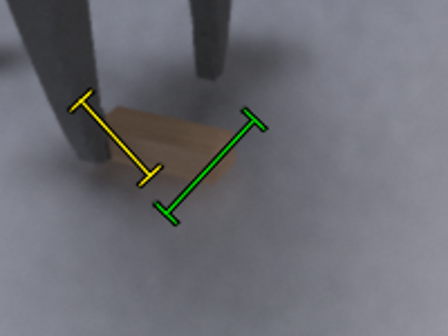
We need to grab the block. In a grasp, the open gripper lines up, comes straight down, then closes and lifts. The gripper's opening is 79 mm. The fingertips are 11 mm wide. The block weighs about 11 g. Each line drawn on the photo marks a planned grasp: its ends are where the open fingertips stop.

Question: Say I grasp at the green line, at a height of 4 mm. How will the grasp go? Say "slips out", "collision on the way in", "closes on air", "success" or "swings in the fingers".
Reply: success
